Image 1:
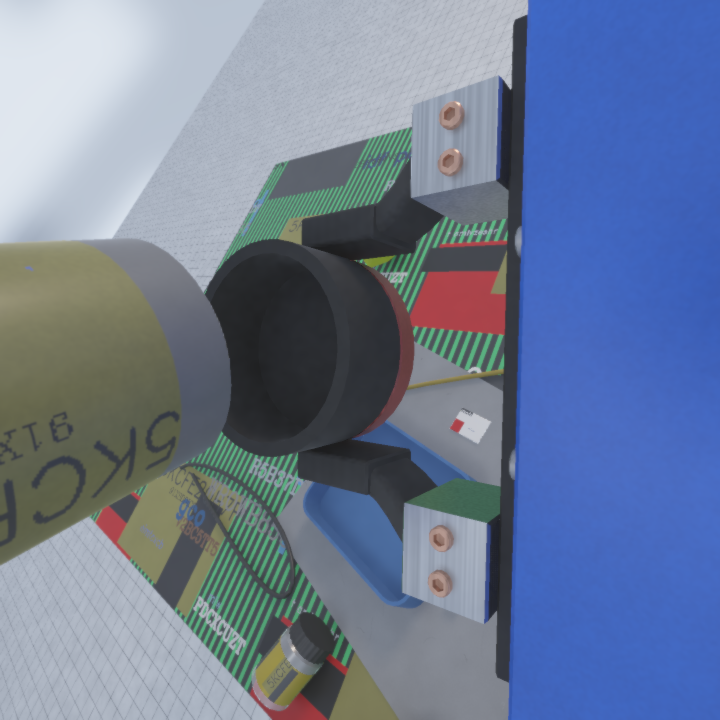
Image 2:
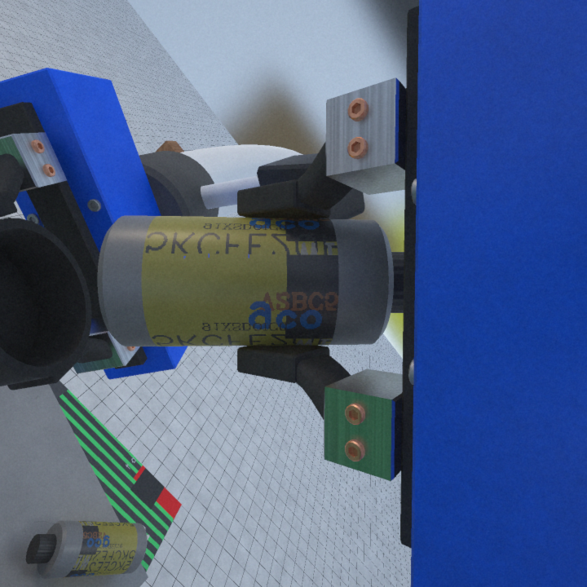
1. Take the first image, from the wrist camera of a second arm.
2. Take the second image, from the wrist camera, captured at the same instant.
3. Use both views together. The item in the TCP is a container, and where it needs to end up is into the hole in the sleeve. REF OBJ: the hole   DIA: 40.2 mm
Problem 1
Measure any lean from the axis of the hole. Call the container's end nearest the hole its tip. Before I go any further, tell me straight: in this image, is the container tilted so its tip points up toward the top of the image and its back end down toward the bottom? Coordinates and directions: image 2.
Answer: Yes

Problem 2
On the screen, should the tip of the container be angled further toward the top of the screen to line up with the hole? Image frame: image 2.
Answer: No

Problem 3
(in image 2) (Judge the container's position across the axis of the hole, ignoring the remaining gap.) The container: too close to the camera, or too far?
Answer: Too far

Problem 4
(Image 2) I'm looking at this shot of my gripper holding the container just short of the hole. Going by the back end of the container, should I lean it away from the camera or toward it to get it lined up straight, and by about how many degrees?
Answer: Toward the camera, 8°

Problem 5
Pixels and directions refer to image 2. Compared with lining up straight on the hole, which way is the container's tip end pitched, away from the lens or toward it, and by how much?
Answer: Toward the lens, 8°

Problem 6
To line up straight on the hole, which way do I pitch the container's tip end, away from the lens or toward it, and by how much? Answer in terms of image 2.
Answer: Away from the lens, 8°

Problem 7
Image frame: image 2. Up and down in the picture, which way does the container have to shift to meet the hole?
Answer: Up
